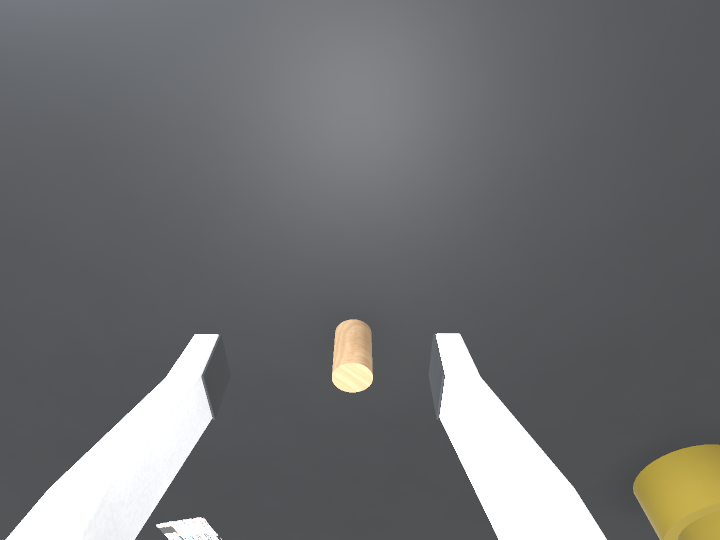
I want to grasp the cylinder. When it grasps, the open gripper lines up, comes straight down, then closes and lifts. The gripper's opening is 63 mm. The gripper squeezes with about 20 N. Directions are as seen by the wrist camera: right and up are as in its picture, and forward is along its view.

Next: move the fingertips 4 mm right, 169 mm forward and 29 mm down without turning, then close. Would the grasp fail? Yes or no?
No

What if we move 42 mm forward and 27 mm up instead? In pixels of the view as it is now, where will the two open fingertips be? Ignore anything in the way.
[258, 269] and [413, 269]

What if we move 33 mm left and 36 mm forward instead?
[170, 337] and [330, 336]

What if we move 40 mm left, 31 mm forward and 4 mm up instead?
[147, 328] and [312, 328]
